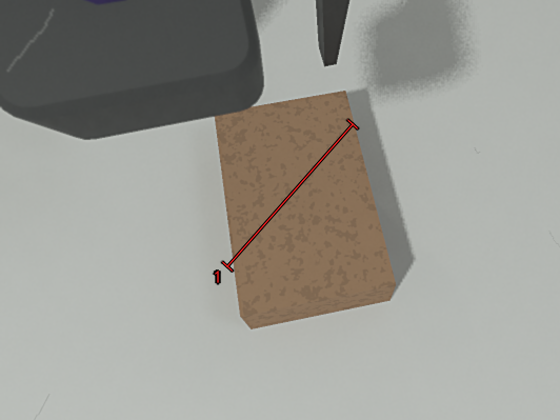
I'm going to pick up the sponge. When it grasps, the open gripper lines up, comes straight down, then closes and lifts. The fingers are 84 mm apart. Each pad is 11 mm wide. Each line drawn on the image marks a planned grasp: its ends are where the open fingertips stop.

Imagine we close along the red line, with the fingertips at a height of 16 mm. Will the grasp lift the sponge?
No.
